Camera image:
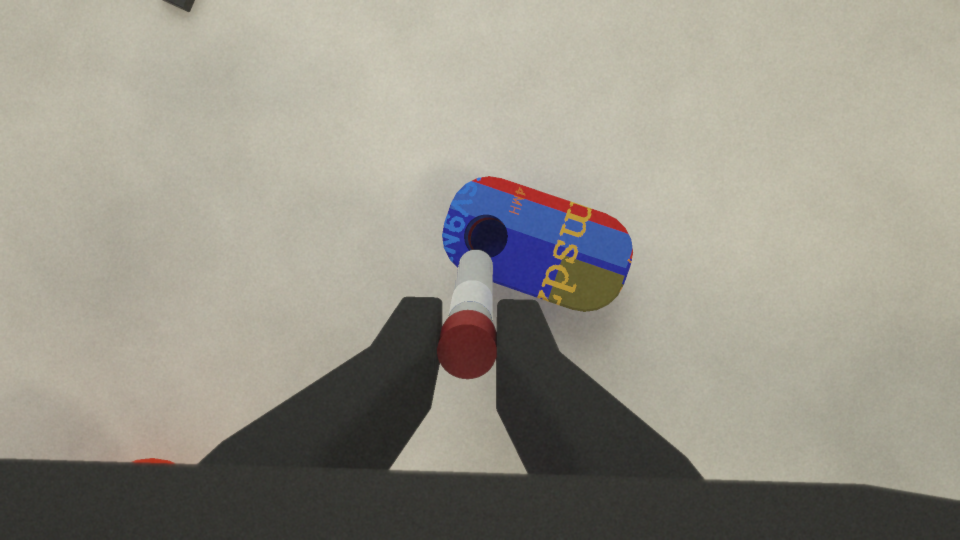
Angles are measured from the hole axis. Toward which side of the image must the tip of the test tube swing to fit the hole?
Right
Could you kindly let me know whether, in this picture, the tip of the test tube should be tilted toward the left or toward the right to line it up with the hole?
The tip should be tilted toward the right.
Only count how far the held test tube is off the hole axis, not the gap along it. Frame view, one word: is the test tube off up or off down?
down
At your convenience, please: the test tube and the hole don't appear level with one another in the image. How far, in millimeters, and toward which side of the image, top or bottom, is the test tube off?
Toward the bottom, 7.7 mm
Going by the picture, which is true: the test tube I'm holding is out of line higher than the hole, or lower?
lower
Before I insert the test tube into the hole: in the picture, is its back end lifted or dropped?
Dropped
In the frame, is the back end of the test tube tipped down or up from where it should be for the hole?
down
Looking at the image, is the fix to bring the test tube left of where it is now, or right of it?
The fix is to bring it right.
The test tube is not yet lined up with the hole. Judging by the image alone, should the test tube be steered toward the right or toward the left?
Toward the right
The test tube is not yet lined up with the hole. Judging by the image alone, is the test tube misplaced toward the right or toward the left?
Toward the left
